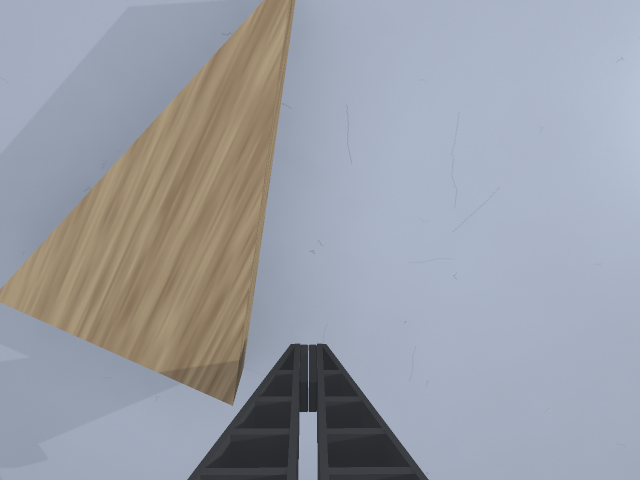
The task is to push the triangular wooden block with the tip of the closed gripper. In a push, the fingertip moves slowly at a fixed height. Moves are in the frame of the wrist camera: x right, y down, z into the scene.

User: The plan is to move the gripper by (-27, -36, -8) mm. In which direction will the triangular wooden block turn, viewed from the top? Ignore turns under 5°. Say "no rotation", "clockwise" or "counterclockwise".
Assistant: no rotation

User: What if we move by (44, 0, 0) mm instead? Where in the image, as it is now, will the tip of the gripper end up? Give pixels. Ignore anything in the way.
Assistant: (452, 359)
